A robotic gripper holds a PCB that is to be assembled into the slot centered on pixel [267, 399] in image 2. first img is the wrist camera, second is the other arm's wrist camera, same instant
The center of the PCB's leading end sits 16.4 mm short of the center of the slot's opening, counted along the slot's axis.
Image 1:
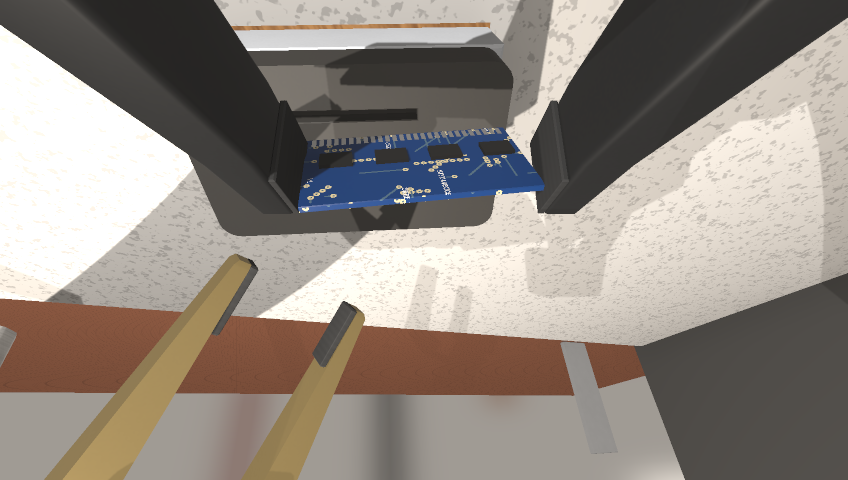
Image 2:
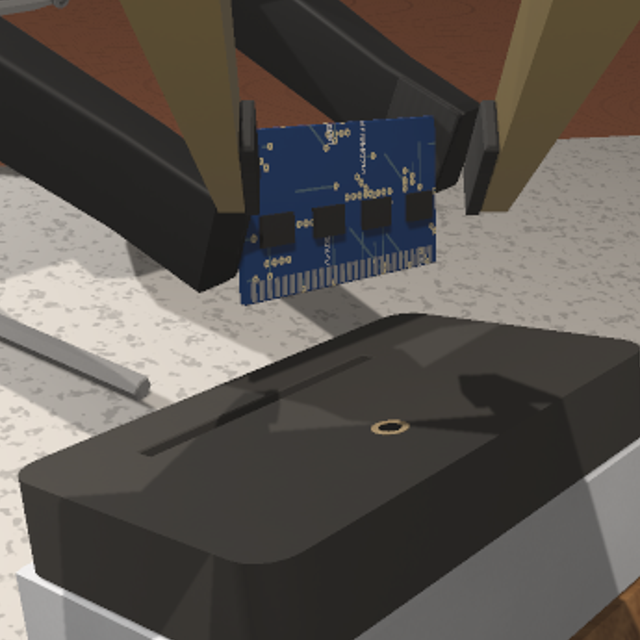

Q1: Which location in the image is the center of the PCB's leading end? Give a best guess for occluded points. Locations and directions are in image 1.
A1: (408, 136)
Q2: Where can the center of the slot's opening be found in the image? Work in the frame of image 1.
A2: (326, 116)
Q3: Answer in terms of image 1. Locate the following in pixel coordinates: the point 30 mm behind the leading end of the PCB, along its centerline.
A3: (426, 195)
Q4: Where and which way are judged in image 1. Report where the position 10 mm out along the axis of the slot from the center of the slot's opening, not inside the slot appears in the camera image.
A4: (322, 130)
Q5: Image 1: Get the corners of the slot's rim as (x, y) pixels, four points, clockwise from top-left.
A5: (230, 113), (417, 108), (417, 119), (234, 124)
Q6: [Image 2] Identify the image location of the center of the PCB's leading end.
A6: (346, 281)
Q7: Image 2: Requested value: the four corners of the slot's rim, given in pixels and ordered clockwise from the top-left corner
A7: (137, 452), (361, 354), (374, 356), (151, 456)
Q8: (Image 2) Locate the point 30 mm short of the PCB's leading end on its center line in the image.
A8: (342, 128)
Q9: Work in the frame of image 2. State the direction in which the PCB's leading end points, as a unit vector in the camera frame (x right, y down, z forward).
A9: [0.03, 0.98, 0.19]
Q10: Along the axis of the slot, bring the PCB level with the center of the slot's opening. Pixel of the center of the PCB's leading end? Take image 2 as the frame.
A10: (354, 360)
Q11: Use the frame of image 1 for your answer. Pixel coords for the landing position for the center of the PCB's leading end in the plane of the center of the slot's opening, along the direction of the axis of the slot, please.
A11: (405, 113)
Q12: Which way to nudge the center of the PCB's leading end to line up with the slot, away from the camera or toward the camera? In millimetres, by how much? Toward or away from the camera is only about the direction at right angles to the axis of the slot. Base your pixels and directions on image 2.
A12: toward, 18.0 mm
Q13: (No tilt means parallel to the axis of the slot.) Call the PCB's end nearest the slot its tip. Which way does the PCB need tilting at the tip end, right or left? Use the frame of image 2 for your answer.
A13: Right
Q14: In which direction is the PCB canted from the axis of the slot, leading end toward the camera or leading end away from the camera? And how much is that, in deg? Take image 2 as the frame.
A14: toward, 3°
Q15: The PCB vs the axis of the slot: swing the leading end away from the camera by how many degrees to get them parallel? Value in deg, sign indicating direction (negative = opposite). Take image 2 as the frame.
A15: +3
